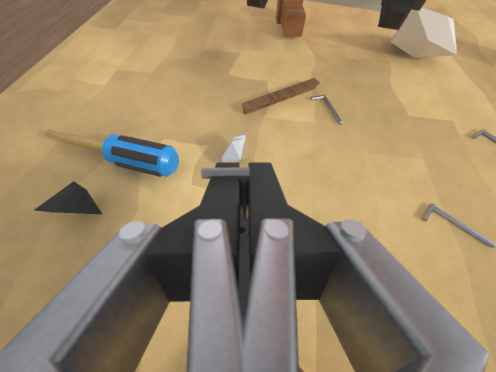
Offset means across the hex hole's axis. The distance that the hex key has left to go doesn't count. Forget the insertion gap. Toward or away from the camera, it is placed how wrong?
Too much toward the camera
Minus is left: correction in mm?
-1.6 mm
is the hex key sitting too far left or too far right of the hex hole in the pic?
too far right
